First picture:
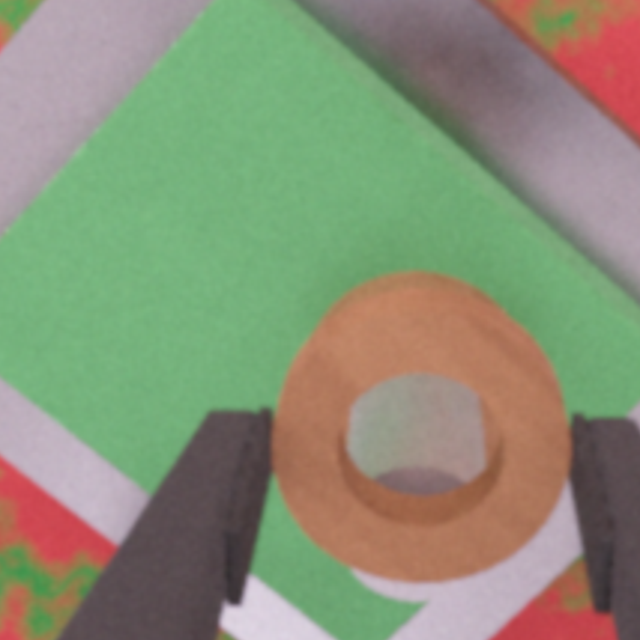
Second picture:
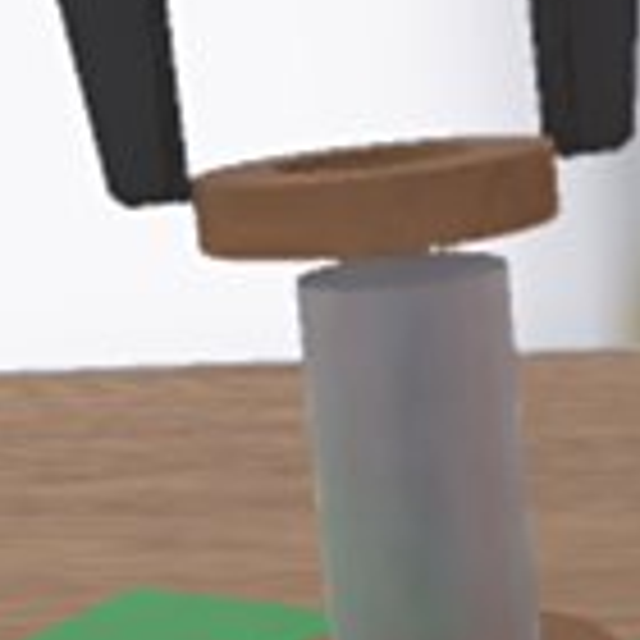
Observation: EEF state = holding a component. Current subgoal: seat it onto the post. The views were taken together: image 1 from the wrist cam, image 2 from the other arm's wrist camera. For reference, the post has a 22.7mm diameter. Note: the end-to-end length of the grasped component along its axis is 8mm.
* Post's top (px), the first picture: (415, 534)
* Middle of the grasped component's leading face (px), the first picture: (421, 422)
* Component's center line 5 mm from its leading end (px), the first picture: (421, 439)
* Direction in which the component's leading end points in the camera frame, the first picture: [0.02, -0.22, 0.97]
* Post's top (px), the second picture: (401, 269)
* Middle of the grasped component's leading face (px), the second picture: (380, 231)
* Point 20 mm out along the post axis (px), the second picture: (383, 80)
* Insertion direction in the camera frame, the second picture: [0.08, 0.98, 0.18]
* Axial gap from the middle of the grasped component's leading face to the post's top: 1 mm
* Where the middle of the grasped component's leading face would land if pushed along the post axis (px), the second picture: (381, 243)
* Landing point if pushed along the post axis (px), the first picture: (421, 418)

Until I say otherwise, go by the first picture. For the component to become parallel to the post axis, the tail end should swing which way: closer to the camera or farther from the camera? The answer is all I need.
Farther

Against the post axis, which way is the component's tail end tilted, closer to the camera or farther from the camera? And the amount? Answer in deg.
1.5° closer

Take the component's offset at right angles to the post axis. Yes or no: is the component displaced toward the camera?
Yes
